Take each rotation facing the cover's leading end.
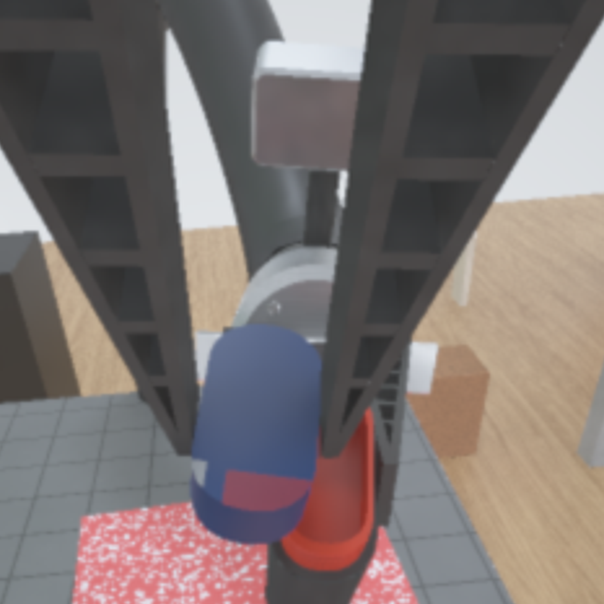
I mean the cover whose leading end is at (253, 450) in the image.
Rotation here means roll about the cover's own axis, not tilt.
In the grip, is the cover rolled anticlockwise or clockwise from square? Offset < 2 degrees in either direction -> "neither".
Anticlockwise

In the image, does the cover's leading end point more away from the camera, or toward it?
Away
